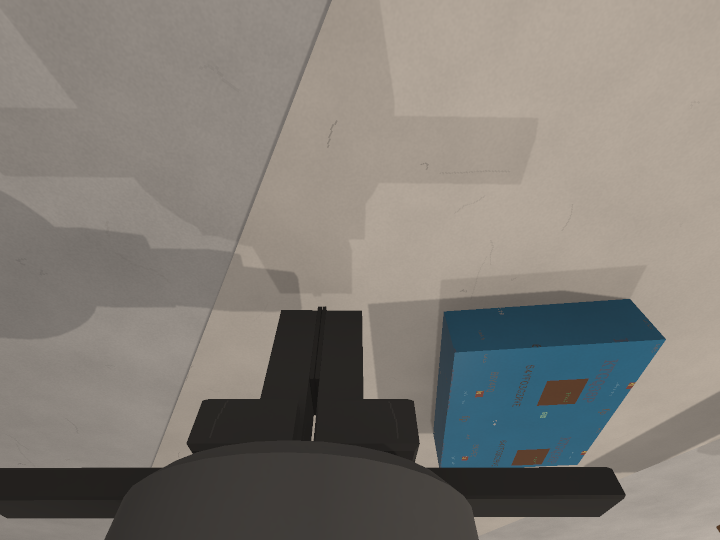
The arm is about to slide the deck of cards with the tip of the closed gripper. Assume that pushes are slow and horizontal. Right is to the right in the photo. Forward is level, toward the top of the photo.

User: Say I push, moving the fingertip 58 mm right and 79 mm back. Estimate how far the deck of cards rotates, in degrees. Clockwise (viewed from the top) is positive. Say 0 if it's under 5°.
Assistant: -19
